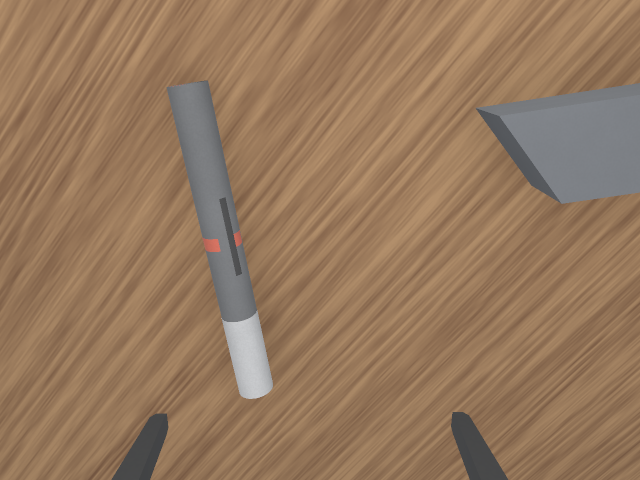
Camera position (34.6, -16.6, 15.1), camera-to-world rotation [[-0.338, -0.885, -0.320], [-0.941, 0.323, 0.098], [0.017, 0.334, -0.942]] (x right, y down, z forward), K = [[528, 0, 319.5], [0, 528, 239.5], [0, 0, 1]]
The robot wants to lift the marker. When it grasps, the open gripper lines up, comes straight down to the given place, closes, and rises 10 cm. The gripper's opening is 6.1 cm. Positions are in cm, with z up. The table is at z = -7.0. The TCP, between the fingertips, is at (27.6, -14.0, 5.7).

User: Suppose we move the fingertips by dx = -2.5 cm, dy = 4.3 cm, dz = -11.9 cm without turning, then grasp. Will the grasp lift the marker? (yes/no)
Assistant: yes
